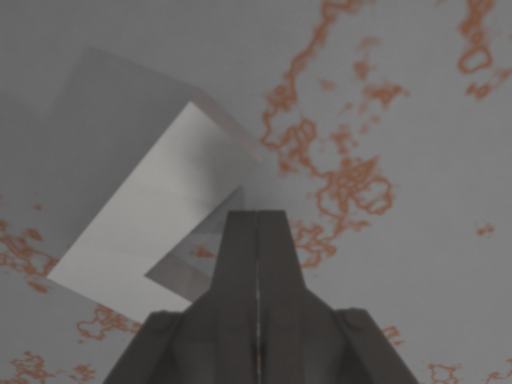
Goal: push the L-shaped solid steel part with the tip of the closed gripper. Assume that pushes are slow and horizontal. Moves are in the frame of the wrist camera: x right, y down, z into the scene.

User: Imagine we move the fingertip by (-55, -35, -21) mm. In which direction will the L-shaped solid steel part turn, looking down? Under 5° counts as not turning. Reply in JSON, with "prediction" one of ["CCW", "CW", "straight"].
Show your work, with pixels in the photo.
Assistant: The push goes from (257, 234) to (69, 126).
In the photo, it goes mostly left.
The center of mass is at (164, 251).
The push's line passes above the center of mass.
Pushing left, above the center of mass, turns it counterclockwise.
Answer: {"prediction": "CCW"}
